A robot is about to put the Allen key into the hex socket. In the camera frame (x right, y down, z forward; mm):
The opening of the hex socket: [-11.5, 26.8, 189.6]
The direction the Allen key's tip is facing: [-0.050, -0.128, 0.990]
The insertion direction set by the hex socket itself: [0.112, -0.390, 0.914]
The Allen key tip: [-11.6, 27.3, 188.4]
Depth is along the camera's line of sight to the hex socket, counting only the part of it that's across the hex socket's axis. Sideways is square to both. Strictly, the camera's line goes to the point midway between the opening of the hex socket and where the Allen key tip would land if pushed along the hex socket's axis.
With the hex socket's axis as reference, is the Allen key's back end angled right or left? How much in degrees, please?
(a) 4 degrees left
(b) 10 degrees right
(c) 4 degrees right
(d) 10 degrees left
c

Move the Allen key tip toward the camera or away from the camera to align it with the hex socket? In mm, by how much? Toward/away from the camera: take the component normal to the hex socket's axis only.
0.0 mm

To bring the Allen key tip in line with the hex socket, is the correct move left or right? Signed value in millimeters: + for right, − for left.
0.0

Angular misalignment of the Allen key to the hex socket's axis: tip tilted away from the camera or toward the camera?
away
